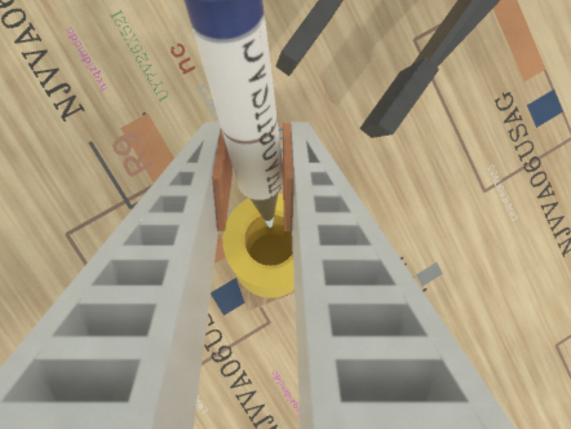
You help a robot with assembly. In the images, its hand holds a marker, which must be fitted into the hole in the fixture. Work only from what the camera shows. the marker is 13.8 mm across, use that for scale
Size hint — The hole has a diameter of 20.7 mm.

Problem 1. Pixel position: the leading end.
[270, 225]

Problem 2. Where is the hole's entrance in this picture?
[270, 238]

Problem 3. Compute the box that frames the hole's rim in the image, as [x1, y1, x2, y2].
[244, 213, 296, 265]

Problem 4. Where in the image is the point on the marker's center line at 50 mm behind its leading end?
[253, 143]

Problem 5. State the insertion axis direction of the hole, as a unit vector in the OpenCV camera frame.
[0.00, 0.34, 0.94]

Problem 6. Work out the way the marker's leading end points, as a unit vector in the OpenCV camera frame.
[0.08, 0.54, 0.84]

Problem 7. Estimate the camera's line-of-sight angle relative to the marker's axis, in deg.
26°

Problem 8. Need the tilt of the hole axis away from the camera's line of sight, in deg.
11°

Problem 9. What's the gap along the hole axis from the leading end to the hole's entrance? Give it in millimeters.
Can't tell exactly when looking along the axis: about 10 to 29 mm. A look from the side would help.

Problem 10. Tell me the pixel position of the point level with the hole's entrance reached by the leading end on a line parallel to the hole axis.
[270, 237]

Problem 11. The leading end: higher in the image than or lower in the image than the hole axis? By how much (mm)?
higher, 0.5 mm

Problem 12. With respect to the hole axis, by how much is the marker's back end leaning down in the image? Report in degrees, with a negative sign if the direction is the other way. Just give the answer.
-13

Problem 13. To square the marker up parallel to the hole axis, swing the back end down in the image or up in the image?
down
